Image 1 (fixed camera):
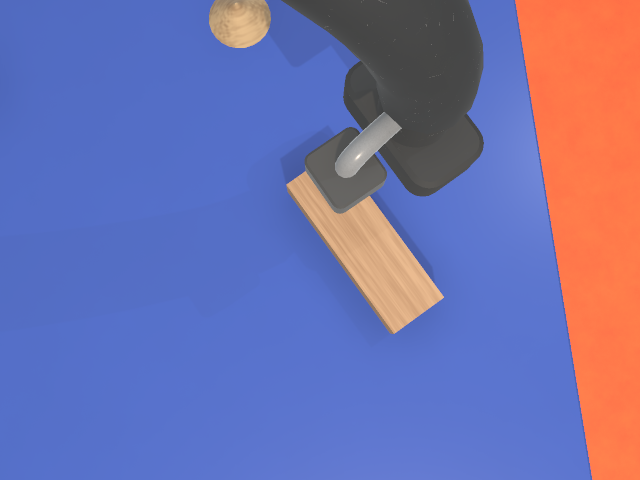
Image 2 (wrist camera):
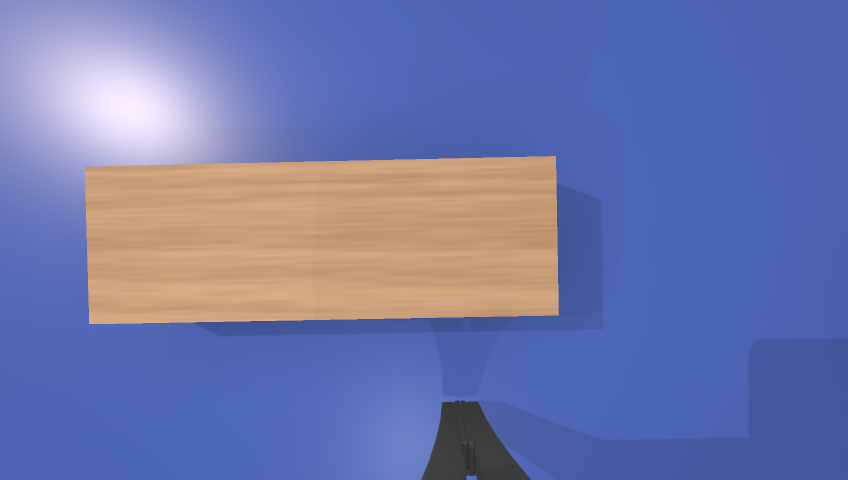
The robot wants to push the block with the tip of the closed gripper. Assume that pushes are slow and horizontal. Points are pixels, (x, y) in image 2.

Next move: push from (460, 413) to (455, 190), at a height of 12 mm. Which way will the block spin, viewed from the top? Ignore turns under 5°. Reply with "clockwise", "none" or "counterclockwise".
counterclockwise
